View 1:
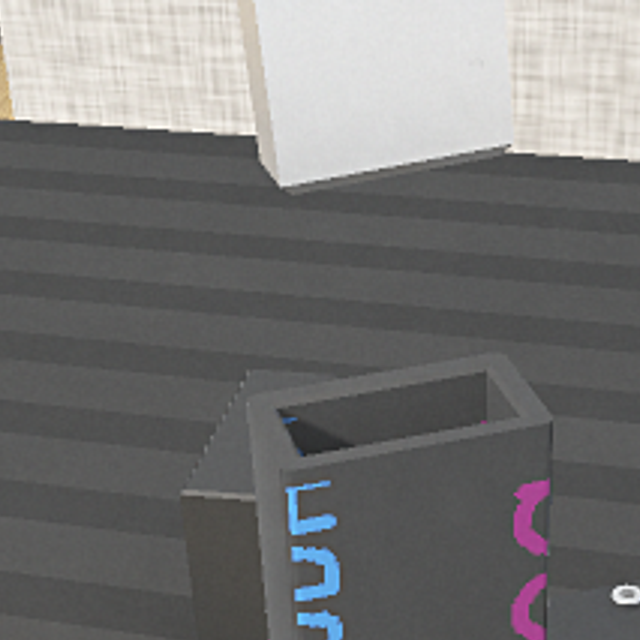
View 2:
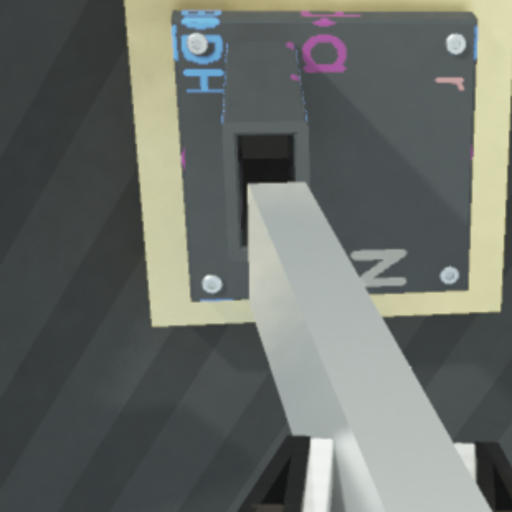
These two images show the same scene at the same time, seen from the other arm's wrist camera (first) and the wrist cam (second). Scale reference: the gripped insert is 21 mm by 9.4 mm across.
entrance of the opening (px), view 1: (397, 408)
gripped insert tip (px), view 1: (386, 165)
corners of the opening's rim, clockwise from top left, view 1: (275, 403), (486, 366), (521, 413), (301, 453)
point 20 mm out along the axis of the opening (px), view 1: (390, 211)
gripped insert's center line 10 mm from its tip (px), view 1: (374, 48)
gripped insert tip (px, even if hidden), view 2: (276, 241)
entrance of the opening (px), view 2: (267, 192)
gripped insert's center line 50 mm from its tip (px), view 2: (330, 367)
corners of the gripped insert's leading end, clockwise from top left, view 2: (254, 188), (297, 187), (297, 291), (255, 294)
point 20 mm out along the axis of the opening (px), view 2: (270, 232)
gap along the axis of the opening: 24 mm
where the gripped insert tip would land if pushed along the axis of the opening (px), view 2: (273, 192)
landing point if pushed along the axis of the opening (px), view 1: (394, 404)
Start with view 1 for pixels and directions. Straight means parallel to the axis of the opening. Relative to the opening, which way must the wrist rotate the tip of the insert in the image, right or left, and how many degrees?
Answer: Left, 4 degrees
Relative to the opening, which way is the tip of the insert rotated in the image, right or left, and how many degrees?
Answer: Right, 4 degrees
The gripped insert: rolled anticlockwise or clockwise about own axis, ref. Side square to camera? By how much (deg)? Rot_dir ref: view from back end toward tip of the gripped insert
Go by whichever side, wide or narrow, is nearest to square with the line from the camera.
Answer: anticlockwise, 13°
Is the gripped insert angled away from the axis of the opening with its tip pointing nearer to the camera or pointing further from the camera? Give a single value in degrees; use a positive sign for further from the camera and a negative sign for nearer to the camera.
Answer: -6
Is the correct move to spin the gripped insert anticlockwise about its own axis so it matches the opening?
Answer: yes
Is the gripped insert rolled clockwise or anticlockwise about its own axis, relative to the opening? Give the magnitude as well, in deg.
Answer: clockwise, 2°
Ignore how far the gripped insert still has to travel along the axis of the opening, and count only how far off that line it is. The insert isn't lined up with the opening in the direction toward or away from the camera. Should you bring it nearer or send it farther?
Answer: Nearer
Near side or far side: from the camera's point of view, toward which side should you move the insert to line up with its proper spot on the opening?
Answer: Near side
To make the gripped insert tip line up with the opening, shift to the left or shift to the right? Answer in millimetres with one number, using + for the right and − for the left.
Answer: 0
